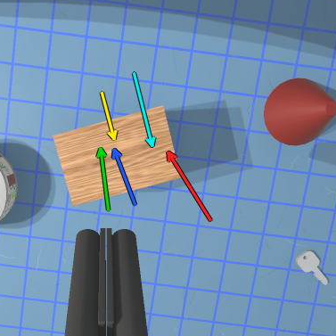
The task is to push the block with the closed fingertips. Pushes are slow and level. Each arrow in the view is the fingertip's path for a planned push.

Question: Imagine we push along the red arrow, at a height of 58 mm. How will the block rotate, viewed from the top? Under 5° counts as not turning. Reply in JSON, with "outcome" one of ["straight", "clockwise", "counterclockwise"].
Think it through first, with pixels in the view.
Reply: The push goes from [210, 219] to [168, 152].
In the view, it goes mostly up.
The center of mass is at [115, 154].
The push's line passes right of the center of mass.
Pushing up, right of the center of mass, turns it counterclockwise.
Answer: {"outcome": "counterclockwise"}
